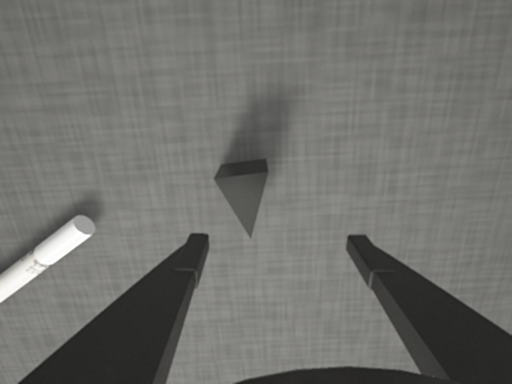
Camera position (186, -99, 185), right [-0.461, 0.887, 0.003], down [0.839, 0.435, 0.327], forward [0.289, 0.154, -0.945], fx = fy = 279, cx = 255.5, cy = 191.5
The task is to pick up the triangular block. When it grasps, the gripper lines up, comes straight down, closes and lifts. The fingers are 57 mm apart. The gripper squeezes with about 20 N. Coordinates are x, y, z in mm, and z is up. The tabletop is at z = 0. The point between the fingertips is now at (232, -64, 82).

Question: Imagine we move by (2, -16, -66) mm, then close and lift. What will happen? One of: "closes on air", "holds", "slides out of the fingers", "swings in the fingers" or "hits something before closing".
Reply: holds

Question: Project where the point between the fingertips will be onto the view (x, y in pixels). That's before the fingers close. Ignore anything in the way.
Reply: (245, 182)
